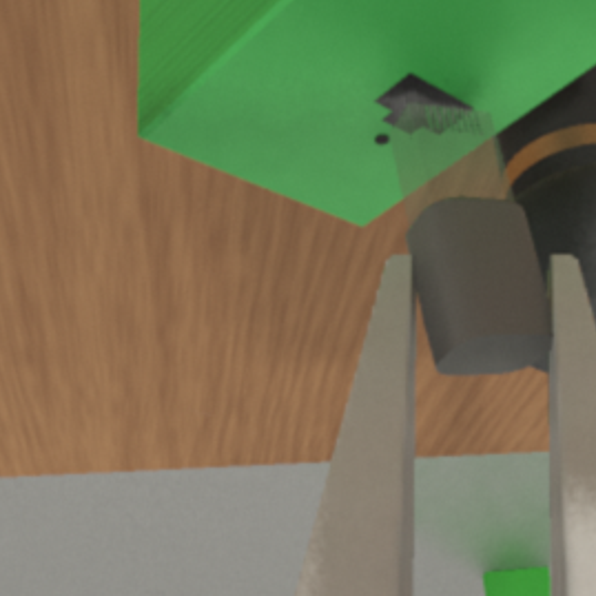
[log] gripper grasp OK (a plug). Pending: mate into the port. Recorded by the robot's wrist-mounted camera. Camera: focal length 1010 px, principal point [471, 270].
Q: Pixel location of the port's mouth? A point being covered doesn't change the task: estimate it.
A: [425, 105]

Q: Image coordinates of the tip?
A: [439, 121]

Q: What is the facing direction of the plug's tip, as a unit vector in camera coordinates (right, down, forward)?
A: [-0.21, -0.88, 0.43]

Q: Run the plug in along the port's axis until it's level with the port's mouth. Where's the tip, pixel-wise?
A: [436, 102]

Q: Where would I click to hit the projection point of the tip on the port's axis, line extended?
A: [428, 124]

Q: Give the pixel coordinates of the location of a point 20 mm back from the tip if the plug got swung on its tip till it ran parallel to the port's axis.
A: [461, 253]

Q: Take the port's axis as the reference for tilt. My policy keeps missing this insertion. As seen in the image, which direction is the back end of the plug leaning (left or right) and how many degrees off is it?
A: Right, 4 degrees

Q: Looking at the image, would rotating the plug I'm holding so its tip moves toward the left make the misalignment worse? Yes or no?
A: Yes

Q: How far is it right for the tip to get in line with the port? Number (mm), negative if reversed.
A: -1

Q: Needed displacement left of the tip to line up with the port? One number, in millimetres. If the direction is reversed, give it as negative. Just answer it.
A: 1

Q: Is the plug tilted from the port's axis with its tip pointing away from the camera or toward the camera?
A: Toward

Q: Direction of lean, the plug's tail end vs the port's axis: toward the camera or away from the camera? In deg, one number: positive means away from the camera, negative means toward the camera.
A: 4

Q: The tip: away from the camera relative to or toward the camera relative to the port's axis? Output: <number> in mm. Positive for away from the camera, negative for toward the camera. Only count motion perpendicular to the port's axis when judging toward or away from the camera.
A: 0

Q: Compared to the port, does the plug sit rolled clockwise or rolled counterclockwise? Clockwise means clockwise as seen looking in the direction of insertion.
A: Counterclockwise

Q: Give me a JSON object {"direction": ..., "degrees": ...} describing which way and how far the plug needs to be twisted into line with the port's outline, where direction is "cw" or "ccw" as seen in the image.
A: {"direction": "cw", "degrees": 20}

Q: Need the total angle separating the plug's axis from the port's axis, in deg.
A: 5 degrees
